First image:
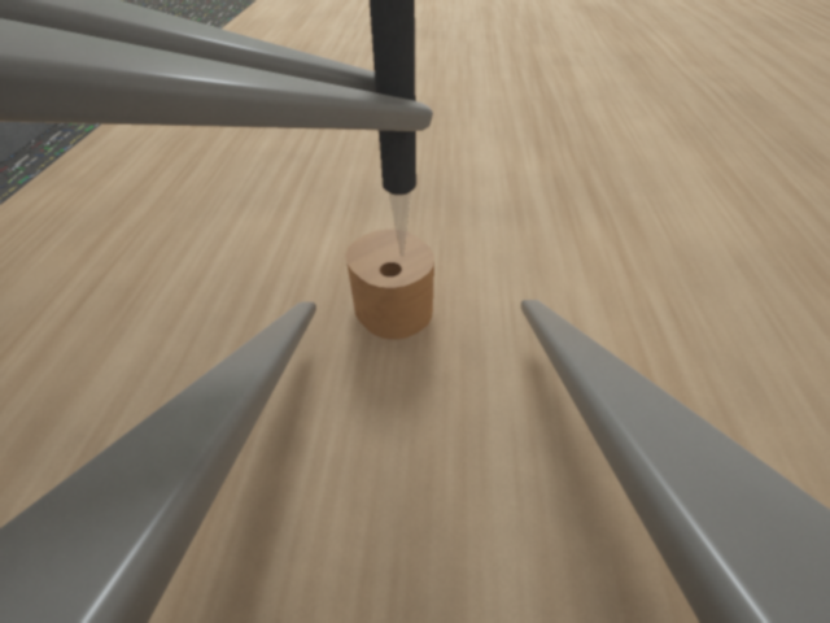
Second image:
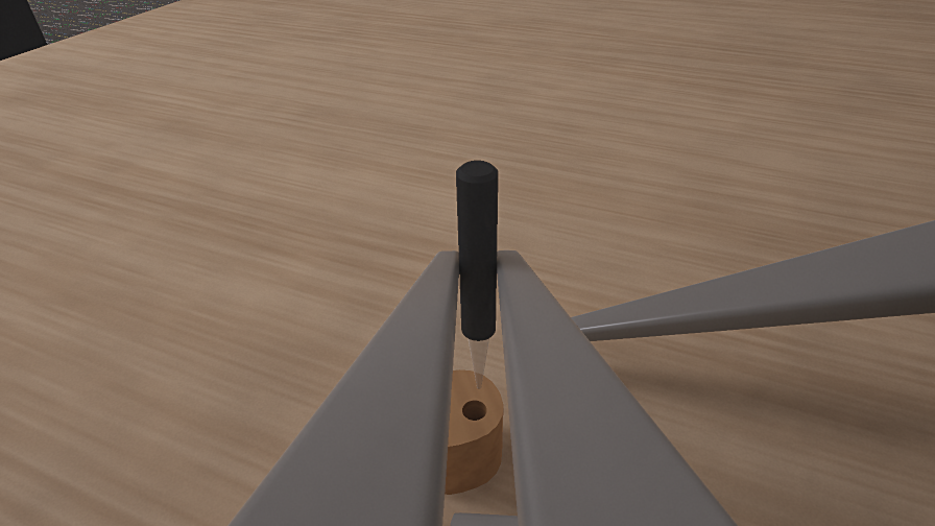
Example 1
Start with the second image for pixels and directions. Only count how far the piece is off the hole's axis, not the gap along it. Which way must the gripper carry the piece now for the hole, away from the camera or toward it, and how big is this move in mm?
Toward the camera, 3.4 mm.

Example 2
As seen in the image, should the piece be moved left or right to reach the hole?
Left

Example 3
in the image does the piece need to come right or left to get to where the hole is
left
